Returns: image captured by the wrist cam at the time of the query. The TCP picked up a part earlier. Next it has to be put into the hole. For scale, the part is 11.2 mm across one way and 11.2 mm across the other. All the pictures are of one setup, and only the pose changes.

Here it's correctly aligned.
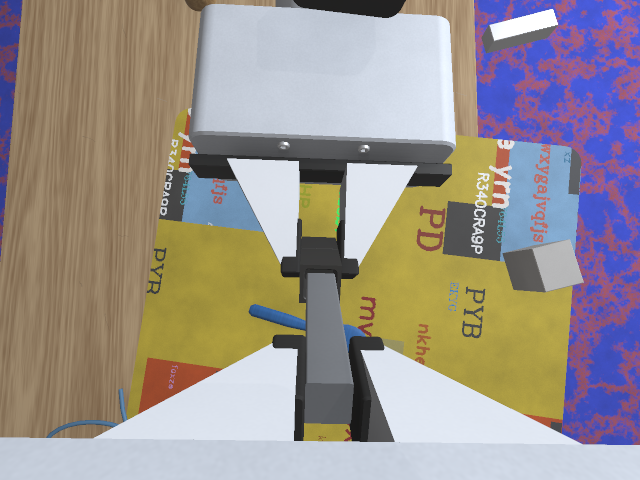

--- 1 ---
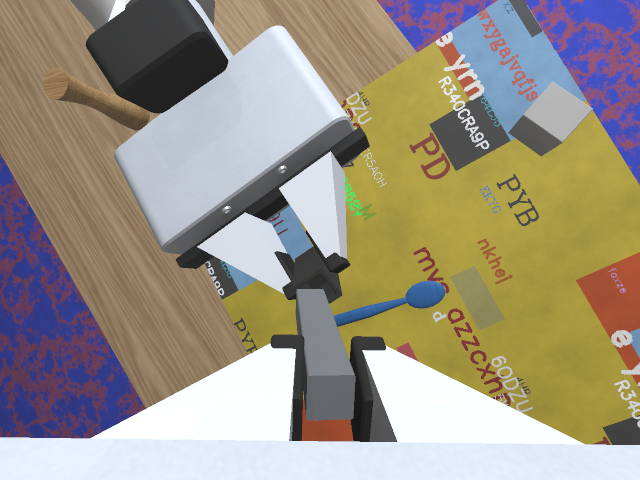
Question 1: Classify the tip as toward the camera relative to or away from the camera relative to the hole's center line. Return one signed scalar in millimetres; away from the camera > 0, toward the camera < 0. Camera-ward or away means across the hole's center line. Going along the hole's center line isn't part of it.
-5.2

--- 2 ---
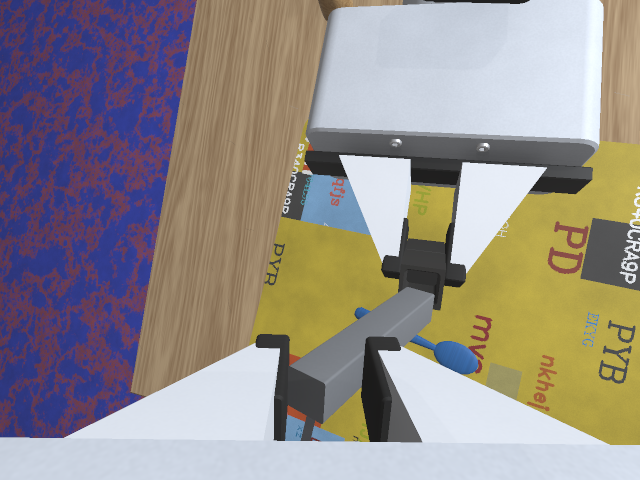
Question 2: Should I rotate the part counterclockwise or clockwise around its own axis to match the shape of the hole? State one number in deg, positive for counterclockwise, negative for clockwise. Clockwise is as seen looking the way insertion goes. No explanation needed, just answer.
0
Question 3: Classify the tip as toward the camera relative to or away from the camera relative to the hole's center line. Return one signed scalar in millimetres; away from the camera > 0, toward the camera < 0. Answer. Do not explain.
+4.6

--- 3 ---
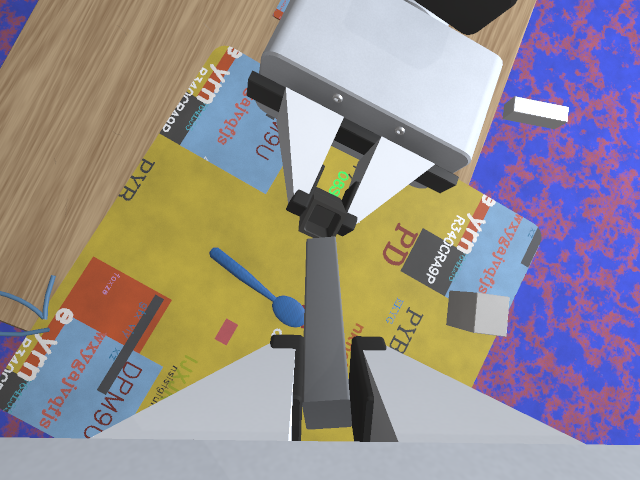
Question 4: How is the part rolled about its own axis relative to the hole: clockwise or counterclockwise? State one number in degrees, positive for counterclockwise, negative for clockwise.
+31
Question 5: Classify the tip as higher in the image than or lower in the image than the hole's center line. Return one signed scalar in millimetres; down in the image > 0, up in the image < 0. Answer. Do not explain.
+3.0

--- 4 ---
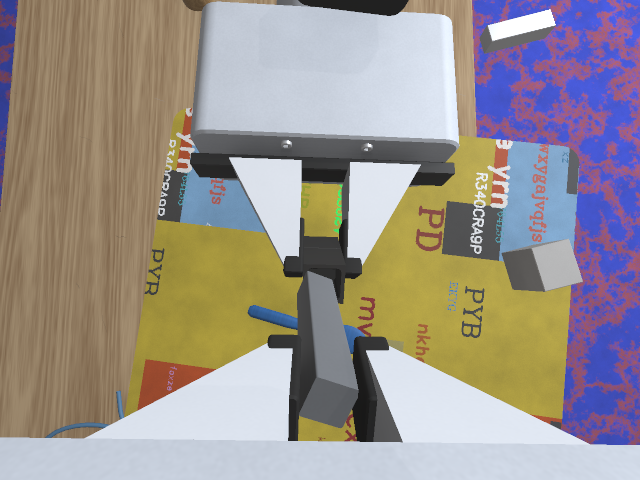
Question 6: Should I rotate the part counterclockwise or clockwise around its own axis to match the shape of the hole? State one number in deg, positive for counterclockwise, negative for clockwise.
+20
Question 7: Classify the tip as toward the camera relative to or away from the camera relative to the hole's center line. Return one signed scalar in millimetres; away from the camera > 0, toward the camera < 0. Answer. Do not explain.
+0.8

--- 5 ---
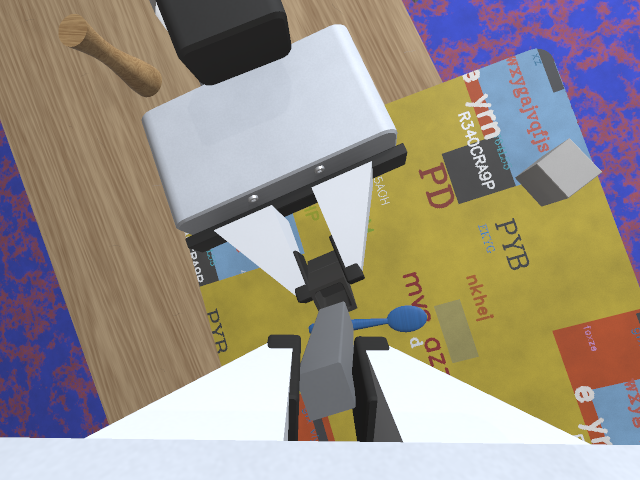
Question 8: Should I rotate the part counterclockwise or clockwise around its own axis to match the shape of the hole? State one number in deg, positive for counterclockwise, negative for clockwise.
+4
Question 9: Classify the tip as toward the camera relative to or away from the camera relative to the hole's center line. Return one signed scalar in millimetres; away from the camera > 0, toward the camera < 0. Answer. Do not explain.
+0.2

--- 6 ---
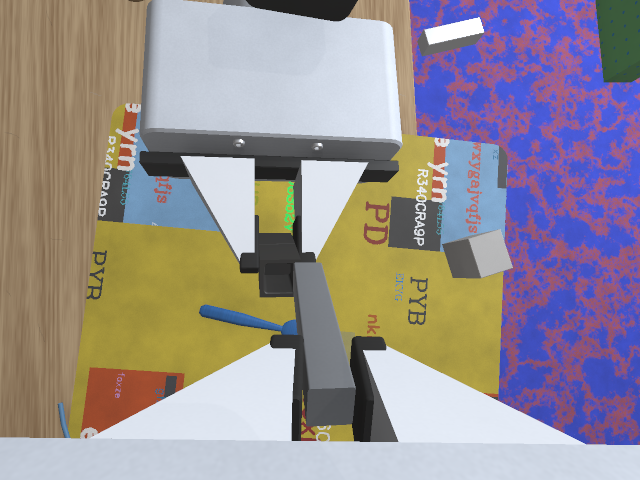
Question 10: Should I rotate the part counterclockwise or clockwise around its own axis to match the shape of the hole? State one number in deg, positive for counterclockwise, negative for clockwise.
-1
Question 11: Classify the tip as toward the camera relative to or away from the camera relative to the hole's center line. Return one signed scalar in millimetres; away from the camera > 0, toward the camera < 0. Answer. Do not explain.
-1.7

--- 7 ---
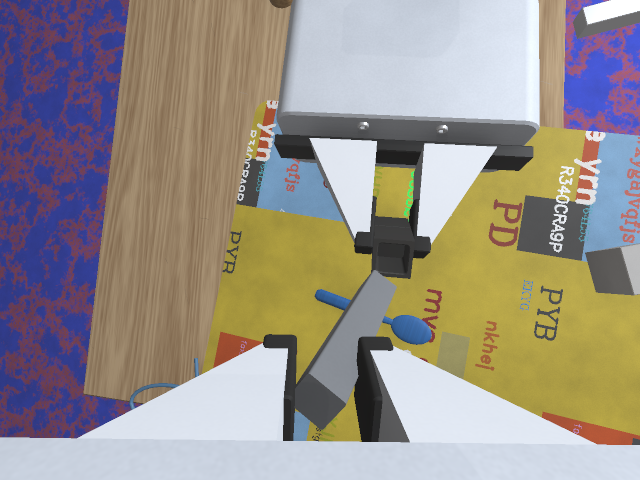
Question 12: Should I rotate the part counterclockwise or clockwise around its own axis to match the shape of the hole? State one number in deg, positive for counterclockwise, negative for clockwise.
+31
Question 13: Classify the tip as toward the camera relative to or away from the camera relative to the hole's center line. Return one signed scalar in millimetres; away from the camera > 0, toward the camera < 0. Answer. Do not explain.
+6.6
